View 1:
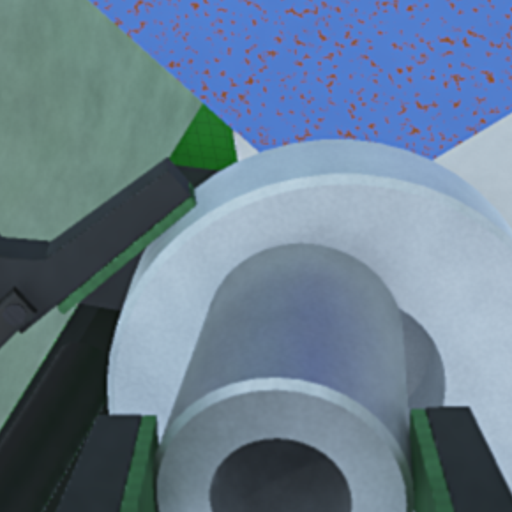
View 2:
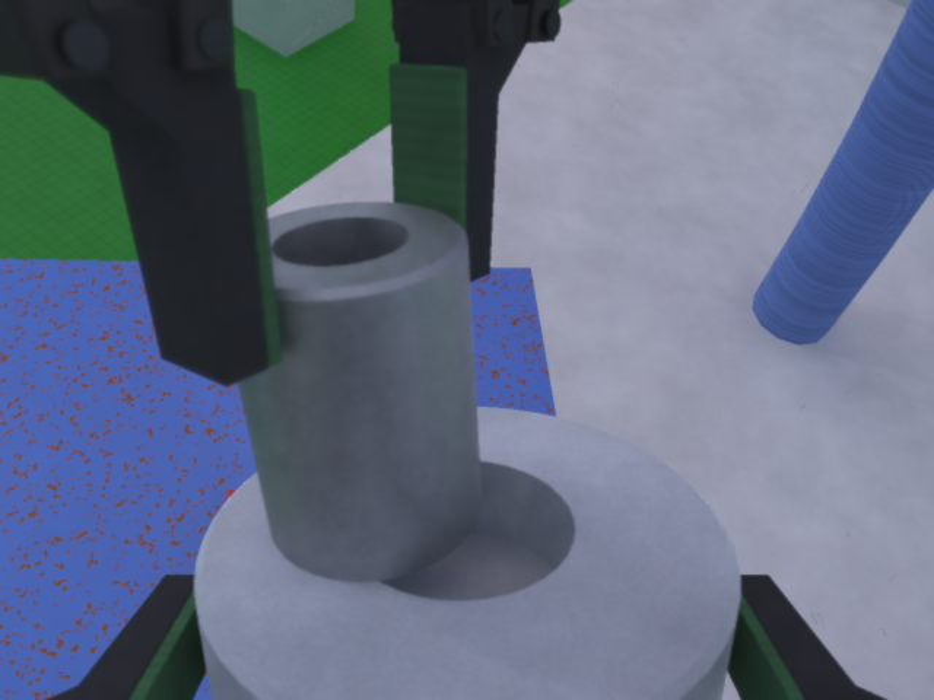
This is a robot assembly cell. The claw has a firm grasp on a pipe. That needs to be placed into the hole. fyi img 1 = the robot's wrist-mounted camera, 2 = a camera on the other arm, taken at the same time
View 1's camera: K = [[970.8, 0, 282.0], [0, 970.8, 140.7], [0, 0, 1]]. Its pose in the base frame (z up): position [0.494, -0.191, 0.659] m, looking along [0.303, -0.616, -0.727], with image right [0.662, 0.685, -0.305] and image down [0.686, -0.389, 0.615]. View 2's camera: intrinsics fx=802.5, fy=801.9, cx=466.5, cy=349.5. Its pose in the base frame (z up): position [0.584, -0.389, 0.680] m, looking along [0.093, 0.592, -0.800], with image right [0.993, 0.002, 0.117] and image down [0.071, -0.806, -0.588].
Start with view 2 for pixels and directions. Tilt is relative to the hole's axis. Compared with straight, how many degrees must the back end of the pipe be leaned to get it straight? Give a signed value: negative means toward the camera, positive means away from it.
+4°

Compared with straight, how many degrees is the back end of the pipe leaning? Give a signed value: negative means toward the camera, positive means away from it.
-4°

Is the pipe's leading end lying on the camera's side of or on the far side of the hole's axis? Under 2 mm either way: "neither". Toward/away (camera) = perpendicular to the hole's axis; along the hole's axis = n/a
Far side

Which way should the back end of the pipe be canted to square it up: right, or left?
It should be canted right.

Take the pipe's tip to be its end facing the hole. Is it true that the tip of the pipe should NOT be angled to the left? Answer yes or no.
no

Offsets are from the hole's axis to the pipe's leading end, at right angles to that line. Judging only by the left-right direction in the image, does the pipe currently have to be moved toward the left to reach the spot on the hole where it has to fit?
No

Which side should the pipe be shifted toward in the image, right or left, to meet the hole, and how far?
Right, 15 mm
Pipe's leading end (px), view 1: (304,335)
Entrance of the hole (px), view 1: (342,389)
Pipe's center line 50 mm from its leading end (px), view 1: (281,490)
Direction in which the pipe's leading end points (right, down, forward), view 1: [0.09, -0.28, 0.96]
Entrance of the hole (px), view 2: (459,521)
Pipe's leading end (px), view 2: (376,504)
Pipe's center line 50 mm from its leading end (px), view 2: (342,255)
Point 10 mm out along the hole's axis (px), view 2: (459,475)
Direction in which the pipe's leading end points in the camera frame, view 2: [0.05, 0.88, 0.48]
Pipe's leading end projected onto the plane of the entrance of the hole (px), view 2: (377,513)
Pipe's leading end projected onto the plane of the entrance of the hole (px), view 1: (303,330)
